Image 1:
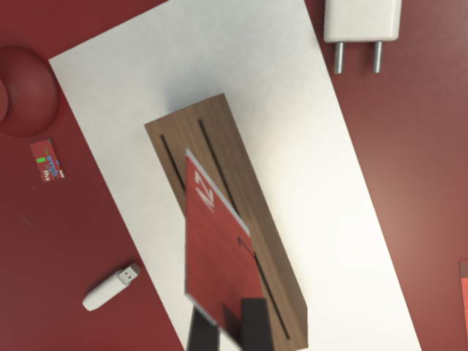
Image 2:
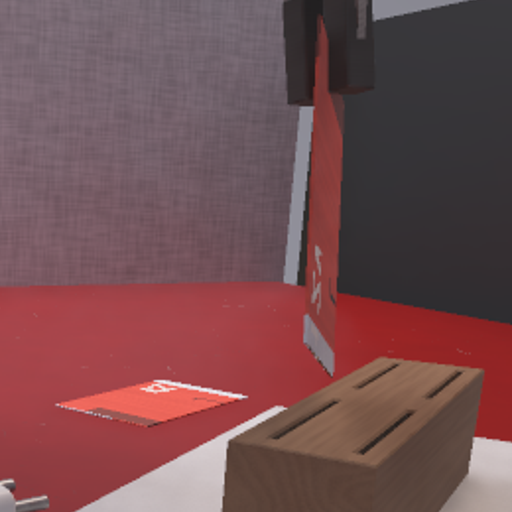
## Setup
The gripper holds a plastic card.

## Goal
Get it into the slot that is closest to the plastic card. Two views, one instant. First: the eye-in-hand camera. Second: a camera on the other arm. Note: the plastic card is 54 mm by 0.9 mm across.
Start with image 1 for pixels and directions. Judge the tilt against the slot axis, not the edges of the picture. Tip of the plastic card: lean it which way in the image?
Right
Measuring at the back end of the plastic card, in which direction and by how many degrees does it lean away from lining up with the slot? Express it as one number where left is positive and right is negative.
-15°
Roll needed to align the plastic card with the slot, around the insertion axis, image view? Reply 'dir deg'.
cw 9
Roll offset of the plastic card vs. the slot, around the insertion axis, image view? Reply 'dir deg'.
ccw 9
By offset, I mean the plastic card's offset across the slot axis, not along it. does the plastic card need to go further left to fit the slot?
yes
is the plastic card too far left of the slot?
no
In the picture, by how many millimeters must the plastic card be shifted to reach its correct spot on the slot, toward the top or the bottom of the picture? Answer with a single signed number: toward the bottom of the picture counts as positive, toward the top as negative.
-6 mm
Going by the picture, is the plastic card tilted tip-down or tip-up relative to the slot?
tip-up
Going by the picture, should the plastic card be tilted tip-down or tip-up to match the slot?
tip-down
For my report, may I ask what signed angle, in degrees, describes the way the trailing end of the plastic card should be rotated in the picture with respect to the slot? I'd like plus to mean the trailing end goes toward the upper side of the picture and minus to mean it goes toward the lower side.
+13°
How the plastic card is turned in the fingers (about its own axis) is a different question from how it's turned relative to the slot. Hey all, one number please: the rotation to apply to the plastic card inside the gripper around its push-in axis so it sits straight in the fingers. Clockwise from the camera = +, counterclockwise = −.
31°
